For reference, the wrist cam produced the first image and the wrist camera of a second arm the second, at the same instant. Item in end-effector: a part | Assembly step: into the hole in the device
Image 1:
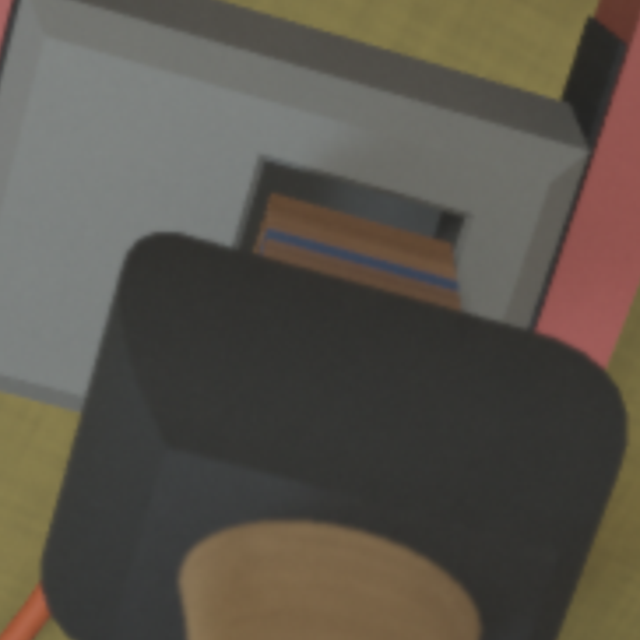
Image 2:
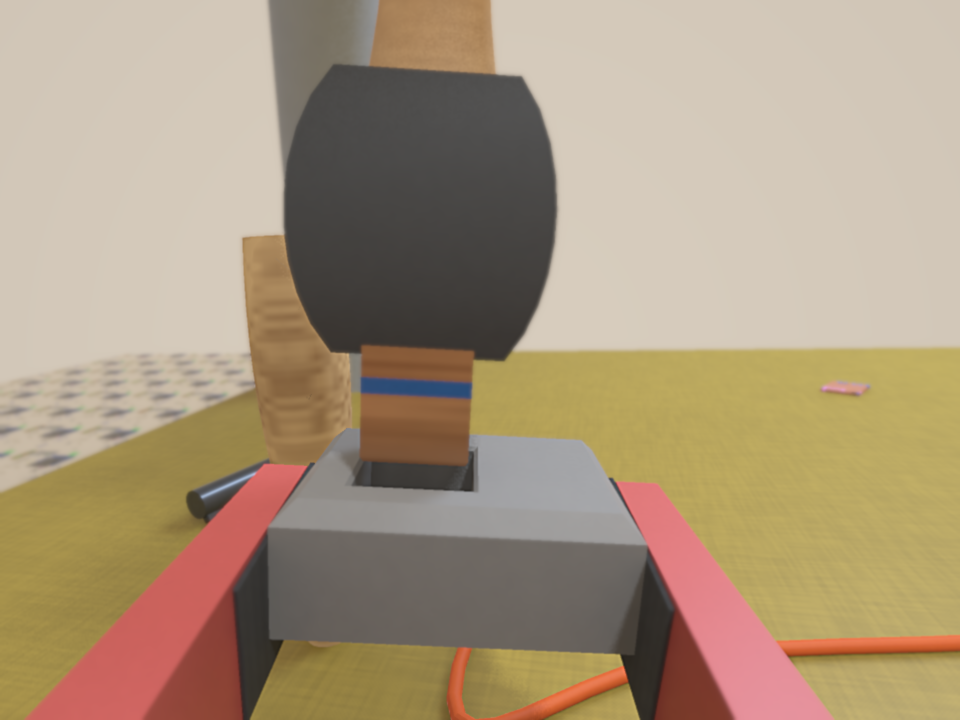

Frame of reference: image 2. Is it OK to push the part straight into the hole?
Yes. It's lined up and straight, so slide it straight in.
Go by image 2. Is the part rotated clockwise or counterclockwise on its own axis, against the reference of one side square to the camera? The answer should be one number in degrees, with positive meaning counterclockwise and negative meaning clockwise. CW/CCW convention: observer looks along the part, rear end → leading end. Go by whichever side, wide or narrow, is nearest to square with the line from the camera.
-5
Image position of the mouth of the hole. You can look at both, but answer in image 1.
(336, 285)
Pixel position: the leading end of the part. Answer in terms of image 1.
(335, 299)
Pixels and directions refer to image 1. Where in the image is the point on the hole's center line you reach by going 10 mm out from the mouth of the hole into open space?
(335, 336)
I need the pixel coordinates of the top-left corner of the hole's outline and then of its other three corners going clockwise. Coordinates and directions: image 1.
(264, 162), (465, 219), (404, 403), (209, 350)
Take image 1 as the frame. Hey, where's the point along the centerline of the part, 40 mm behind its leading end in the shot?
(331, 566)
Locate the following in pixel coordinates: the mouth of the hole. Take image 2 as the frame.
(418, 464)
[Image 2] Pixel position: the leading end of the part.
(418, 446)
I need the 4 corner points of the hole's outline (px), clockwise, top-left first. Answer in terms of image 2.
(371, 442), (474, 447), (474, 490), (349, 484)
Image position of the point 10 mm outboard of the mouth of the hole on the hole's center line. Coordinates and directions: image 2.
(420, 390)
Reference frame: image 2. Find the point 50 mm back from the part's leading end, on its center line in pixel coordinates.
(434, 30)
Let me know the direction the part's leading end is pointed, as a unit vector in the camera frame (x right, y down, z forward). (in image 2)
[-0.06, 0.98, 0.19]
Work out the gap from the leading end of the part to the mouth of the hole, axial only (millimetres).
2 mm
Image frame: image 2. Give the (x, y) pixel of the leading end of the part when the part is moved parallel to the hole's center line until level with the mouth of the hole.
(418, 463)
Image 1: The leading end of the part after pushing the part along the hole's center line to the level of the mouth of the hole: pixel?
(335, 287)
